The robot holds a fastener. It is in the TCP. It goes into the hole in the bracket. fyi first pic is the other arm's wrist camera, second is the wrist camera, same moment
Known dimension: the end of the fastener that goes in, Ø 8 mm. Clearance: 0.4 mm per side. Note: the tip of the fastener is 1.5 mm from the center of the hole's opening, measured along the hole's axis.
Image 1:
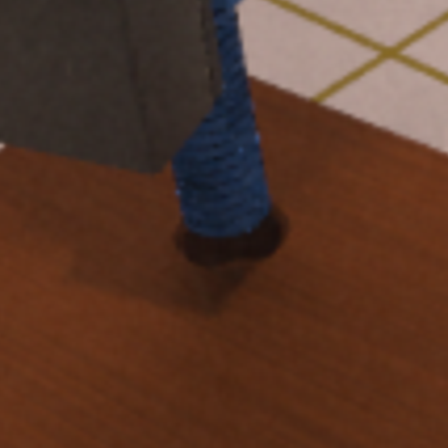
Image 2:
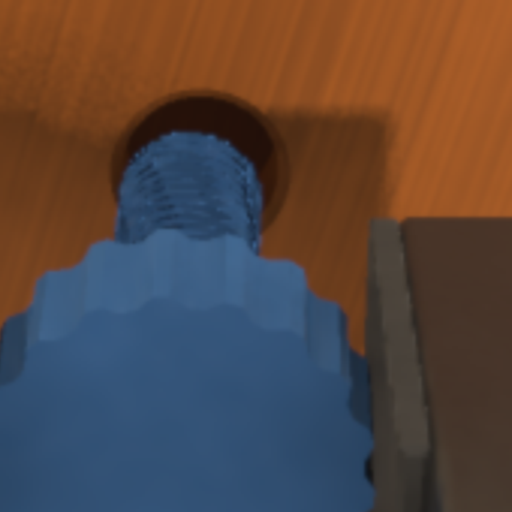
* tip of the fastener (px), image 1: (226, 212)
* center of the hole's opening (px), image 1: (232, 231)
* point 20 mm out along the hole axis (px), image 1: (202, 36)
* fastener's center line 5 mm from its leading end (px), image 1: (217, 165)
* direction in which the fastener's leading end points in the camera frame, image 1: [0.15, 0.89, 0.42]
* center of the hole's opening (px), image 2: (200, 174)
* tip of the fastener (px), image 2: (190, 193)
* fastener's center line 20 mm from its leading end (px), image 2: (180, 360)
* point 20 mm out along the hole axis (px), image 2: (200, 321)
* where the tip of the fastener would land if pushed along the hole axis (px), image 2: (190, 183)
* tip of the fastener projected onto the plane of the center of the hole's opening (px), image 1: (229, 226)
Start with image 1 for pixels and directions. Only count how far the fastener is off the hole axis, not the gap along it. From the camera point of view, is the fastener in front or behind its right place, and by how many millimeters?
Behind, 0.8 mm
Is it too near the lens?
No
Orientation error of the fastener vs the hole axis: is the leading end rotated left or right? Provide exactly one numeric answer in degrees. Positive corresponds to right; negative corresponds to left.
2
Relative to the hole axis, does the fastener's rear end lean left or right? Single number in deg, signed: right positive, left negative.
-2
